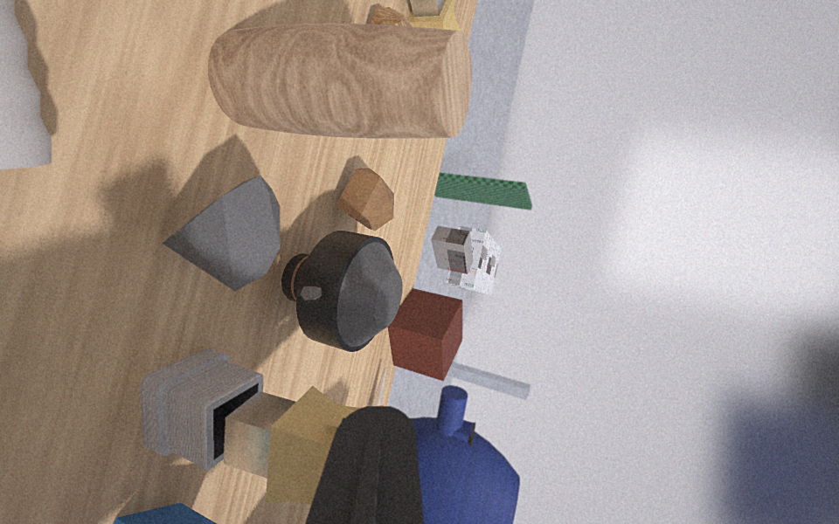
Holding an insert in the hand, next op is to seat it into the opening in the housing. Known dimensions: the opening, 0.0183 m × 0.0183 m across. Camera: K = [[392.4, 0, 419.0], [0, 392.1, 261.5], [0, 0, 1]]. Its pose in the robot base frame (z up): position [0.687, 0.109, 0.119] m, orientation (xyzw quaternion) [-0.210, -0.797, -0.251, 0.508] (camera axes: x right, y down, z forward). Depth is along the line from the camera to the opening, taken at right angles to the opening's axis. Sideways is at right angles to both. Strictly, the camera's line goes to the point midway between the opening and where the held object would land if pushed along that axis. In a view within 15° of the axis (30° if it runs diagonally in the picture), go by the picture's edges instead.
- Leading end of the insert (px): (241, 425)
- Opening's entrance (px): (237, 419)
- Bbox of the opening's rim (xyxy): [213, 382, 258, 460]
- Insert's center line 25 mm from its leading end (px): (312, 447)
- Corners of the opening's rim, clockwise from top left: (213, 409), (258, 382), (257, 428), (213, 460)
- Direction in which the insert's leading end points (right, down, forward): [-0.96, -0.19, 0.19]
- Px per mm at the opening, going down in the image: 3.5
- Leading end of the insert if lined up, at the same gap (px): (248, 424)
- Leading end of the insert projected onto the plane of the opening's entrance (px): (229, 420)
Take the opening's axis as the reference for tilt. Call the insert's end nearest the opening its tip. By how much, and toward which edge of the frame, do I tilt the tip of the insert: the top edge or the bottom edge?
6° toward the top edge
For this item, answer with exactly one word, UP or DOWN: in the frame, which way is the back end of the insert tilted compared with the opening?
UP
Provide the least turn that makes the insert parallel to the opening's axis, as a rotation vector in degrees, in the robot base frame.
[6, 8, 0]
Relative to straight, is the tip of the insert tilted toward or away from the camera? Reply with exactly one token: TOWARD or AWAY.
TOWARD
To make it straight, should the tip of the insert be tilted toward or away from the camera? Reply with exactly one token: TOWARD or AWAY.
AWAY
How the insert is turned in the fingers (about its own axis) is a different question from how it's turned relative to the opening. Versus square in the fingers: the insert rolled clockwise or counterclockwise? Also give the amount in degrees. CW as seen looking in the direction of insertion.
17° clockwise
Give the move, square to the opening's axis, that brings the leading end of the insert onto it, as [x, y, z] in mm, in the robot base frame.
[-2.0, 2.9, 0.0]
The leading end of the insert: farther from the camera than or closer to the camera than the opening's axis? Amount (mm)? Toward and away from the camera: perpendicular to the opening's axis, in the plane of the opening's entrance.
3 mm closer
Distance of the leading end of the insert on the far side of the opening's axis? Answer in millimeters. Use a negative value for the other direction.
-3
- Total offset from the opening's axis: 3 mm
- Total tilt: 10°
